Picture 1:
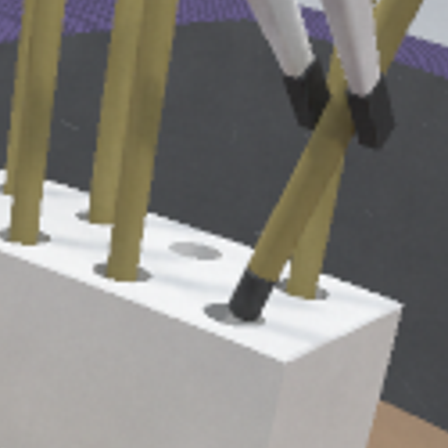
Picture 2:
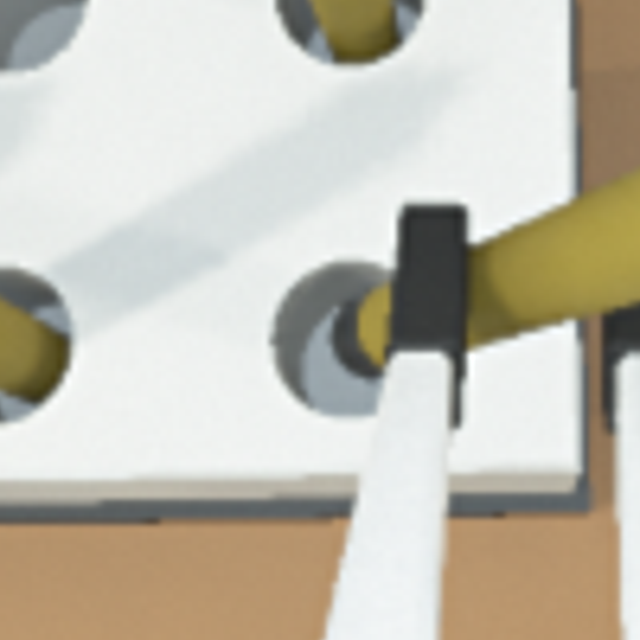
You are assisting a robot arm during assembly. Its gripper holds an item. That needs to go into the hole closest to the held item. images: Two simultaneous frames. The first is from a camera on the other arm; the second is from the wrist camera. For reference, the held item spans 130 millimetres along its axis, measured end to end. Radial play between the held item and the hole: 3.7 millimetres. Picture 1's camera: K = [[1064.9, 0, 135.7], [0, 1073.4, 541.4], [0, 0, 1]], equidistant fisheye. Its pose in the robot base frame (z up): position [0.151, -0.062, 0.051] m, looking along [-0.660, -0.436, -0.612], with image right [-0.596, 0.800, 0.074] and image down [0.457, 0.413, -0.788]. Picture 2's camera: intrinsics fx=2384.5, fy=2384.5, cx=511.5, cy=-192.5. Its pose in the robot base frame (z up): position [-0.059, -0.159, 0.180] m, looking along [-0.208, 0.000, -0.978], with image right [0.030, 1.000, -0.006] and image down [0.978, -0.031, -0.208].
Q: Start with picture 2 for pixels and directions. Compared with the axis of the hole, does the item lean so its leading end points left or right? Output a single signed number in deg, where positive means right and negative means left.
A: -17
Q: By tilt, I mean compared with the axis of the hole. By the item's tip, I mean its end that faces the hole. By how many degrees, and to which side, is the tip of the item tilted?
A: 17° to the left
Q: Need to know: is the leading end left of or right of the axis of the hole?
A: Right
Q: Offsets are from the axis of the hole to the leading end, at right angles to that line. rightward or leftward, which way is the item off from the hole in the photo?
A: rightward
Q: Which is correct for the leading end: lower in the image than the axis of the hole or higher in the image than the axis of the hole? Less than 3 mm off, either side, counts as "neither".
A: neither
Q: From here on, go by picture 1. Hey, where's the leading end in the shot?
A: (241, 313)
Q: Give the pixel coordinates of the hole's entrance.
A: (234, 315)
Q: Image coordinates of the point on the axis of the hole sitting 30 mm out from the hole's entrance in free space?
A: (255, 197)
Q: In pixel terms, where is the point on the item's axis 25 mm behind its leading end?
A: (284, 229)
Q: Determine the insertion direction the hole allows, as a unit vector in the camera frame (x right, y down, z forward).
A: [-0.14, 0.83, 0.54]
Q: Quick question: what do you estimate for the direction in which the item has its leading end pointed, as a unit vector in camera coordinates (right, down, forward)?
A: [-0.35, 0.67, 0.65]
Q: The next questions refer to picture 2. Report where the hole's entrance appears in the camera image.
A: (349, 338)
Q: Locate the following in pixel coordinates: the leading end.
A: (369, 337)
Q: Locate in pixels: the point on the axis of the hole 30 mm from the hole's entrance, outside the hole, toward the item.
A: (324, 304)
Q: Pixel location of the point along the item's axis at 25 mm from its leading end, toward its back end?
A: (432, 313)
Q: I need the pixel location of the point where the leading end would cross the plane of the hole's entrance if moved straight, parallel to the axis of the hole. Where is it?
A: (370, 338)
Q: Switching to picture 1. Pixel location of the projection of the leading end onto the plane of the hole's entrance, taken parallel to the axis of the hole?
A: (240, 317)
